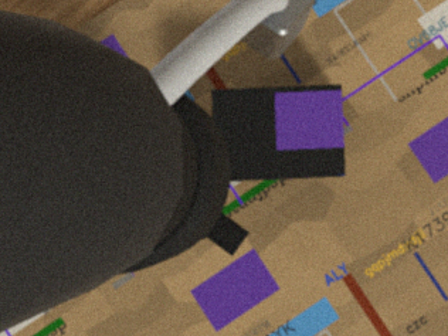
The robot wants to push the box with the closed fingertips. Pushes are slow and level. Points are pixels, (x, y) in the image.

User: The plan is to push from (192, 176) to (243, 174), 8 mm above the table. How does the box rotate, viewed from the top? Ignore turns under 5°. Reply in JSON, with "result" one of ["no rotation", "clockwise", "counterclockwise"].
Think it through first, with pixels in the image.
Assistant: In the image, it goes mostly right.
The center of mass is at (280, 135).
The push's line passes below the center of mass.
Pushing right, below the center of mass, turns it counterclockwise.
Answer: {"result": "counterclockwise"}
